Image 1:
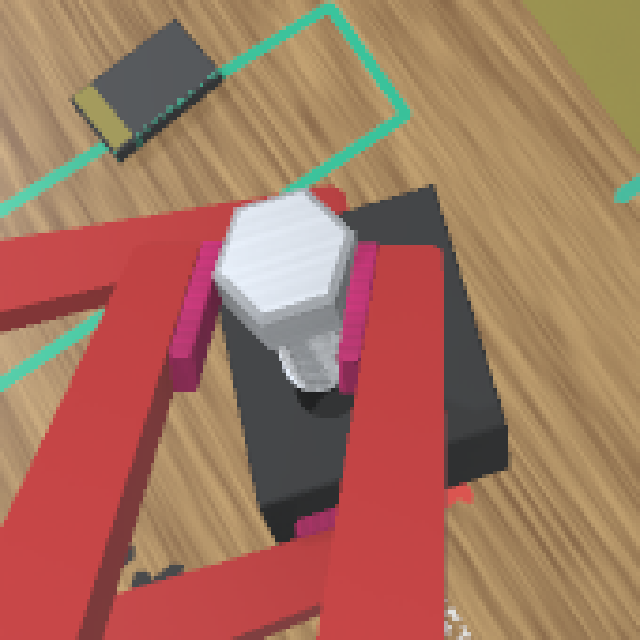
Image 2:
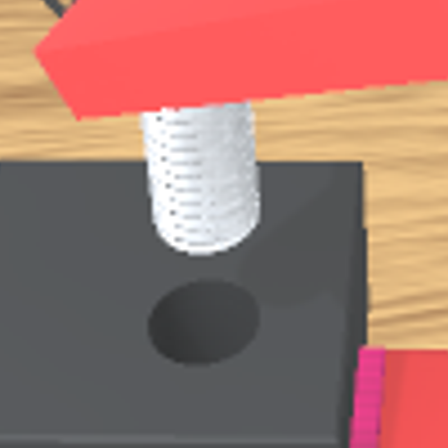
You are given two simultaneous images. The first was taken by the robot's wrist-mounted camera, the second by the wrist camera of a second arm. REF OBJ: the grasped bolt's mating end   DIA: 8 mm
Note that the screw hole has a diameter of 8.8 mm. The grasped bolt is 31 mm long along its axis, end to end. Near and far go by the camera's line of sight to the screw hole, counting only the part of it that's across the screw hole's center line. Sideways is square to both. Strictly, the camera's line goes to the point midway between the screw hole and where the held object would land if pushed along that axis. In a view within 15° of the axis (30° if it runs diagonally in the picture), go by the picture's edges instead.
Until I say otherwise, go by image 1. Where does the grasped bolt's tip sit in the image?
(318, 358)

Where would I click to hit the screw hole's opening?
(331, 380)

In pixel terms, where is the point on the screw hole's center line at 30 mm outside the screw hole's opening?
(300, 286)

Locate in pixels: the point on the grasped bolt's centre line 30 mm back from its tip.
(284, 254)

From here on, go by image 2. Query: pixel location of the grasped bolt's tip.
(207, 217)

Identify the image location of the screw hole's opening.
(204, 321)

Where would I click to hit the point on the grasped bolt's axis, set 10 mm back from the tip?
(197, 116)

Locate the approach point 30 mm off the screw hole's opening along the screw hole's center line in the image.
(171, 21)

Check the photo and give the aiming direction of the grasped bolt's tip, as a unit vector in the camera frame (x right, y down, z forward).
[-0.01, 0.84, 0.54]

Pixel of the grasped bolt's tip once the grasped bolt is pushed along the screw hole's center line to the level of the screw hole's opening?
(218, 325)

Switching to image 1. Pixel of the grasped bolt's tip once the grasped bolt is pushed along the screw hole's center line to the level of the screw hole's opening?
(329, 391)

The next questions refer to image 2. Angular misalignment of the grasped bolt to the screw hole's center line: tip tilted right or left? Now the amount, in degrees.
0.0°

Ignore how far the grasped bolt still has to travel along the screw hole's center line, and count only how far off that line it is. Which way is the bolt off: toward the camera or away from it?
Toward the camera, 0.7 mm.

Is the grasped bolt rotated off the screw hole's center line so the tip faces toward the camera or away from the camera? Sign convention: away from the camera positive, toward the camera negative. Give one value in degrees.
0.0
